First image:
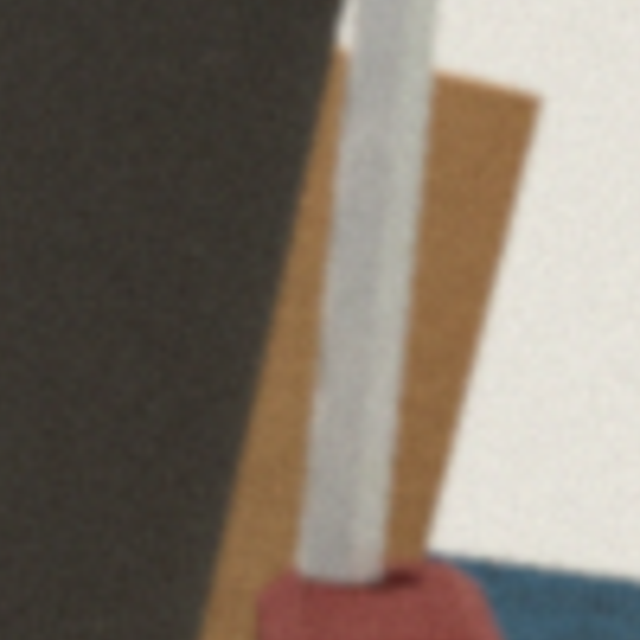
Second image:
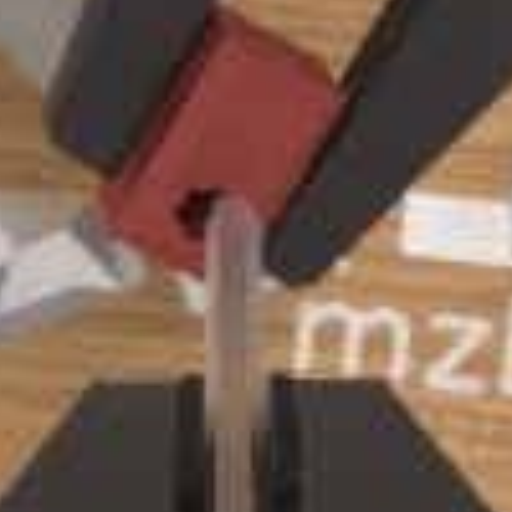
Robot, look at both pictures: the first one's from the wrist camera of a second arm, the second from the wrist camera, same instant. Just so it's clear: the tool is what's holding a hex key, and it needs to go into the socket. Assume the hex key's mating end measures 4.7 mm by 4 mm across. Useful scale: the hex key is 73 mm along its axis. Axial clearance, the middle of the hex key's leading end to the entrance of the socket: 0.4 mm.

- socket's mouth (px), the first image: (379,579)
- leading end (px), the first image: (337,578)
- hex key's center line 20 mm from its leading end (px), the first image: (375,209)
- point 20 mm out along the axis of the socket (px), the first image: (376,213)
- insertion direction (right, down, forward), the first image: [0.01, 0.99, 0.16]
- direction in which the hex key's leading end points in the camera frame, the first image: [-0.10, 0.99, 0.10]
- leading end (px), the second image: (233,217)
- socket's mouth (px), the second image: (204,214)
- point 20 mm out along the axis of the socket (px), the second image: (234,295)
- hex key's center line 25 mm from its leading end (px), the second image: (235,318)
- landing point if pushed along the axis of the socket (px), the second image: (232,215)
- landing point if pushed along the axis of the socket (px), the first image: (337,585)

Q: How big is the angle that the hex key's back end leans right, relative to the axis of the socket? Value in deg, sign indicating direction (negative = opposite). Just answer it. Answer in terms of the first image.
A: 6

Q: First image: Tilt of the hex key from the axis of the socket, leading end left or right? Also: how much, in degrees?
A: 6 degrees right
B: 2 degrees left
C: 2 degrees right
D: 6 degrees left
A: D

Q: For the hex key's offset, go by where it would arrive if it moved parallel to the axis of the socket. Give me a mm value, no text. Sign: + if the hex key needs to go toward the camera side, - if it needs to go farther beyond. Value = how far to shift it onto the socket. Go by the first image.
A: -1.2

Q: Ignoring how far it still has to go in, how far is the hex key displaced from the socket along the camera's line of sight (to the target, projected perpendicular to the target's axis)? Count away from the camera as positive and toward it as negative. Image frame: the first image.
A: -1.2 mm

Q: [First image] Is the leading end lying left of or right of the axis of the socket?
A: left

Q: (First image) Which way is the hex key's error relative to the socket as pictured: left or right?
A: Left

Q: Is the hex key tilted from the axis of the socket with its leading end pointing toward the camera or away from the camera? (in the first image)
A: toward

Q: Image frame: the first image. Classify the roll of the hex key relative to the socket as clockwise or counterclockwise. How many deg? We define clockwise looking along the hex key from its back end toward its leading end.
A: counterclockwise, 9 degrees

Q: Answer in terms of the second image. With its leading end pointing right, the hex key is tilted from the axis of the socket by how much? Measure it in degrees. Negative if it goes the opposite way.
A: 7

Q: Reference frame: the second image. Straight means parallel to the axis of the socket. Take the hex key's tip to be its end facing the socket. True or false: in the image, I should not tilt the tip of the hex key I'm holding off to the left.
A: False

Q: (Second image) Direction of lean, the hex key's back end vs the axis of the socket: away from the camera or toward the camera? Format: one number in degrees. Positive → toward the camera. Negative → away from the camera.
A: 3
